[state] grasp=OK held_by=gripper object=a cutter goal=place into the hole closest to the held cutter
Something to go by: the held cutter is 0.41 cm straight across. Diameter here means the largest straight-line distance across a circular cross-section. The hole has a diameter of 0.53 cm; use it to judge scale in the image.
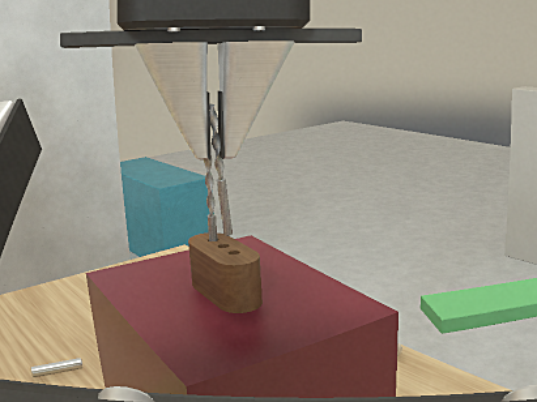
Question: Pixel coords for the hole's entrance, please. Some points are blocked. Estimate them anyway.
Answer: (234, 252)

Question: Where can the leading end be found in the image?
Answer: (228, 234)

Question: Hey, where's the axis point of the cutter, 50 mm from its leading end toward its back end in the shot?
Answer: (214, 129)

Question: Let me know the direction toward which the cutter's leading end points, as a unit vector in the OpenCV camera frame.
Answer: [0.07, 0.92, 0.38]

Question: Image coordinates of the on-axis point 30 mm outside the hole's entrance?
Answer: (230, 188)

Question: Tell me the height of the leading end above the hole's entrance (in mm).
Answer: 8.3 mm

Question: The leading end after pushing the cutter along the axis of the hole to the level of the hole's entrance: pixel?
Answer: (229, 251)

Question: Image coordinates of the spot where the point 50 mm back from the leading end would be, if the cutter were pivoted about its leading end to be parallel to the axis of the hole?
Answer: (221, 124)

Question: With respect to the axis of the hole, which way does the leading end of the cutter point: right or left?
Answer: Right

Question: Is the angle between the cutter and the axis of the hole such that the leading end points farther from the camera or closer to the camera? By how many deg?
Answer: Farther, 9°

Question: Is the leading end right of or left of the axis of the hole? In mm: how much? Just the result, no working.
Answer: Left, 2.0 mm

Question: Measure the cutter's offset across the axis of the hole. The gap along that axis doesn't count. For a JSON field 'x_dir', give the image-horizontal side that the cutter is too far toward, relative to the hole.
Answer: left

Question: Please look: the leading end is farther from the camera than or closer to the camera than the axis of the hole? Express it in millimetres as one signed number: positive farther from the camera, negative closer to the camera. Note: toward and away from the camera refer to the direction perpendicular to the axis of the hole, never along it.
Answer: 1.3
